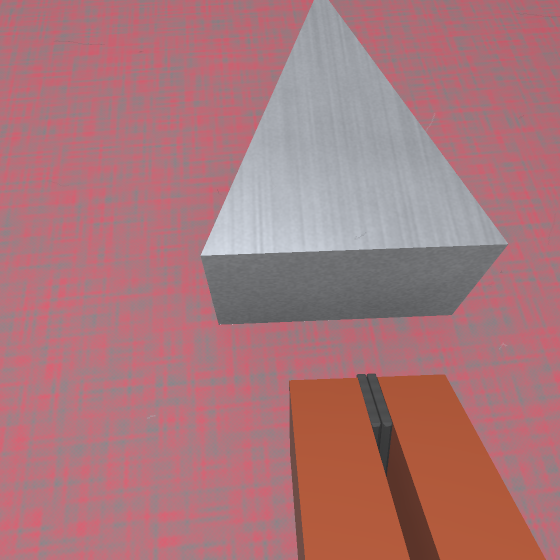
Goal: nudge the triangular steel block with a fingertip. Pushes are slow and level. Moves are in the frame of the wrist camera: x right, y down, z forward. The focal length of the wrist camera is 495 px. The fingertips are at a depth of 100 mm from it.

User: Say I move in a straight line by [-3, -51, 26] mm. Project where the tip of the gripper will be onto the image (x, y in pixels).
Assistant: [332, 184]

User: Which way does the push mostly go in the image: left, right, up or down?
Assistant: up

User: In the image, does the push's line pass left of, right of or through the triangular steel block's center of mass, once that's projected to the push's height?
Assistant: Through it

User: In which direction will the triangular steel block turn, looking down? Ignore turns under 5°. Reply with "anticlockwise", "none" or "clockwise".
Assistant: none

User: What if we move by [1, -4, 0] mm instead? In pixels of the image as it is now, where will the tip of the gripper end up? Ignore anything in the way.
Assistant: [366, 388]

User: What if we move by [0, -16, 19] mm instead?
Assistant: [349, 322]
